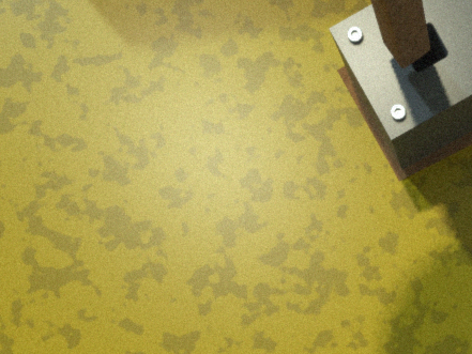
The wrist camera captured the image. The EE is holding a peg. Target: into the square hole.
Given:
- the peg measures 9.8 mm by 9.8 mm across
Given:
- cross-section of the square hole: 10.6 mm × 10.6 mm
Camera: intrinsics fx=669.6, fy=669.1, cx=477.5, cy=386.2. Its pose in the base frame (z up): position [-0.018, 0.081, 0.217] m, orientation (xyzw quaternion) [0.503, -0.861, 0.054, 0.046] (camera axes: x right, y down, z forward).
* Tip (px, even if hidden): x=407, y=46
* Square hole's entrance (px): x=423, y=47
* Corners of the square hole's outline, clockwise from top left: x=398, y=40, x=430, y=21, x=449, y=54, x=416, y=73
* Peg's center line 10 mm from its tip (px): x=402, y=26
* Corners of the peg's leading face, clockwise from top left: x=384, y=42, x=410, y=23, x=429, y=49, x=403, y=68
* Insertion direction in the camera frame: [0.00, -0.03, 1.00]
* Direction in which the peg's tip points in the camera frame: [0.02, 0.01, 1.00]
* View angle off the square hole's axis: 25.7°
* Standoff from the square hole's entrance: 5.5 mm
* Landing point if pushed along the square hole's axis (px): x=409, y=55

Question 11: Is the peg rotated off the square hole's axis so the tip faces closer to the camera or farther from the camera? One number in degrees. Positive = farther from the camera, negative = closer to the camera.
-2.1

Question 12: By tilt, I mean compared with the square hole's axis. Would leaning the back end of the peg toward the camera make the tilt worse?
No

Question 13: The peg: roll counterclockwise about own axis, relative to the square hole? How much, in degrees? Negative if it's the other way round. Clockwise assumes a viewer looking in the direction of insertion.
6.2

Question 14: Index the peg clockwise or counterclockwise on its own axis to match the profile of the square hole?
Clockwise

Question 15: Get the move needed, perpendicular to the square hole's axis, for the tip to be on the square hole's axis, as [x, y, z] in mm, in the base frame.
[-0.1, -4.6, 0.7]

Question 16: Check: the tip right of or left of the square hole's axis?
Left

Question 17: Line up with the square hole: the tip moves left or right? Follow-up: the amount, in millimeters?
4.5 mm right

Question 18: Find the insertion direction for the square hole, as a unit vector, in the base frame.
[0.00, -0.15, -0.99]

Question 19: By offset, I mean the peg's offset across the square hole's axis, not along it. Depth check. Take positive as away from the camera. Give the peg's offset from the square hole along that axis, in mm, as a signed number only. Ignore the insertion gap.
-1.4

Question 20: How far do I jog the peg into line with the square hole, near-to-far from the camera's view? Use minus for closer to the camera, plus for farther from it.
+1.4 mm

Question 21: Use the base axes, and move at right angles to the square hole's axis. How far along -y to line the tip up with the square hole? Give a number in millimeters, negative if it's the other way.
4.6

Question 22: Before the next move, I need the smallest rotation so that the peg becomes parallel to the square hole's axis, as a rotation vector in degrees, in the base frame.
[0, -2, 0]
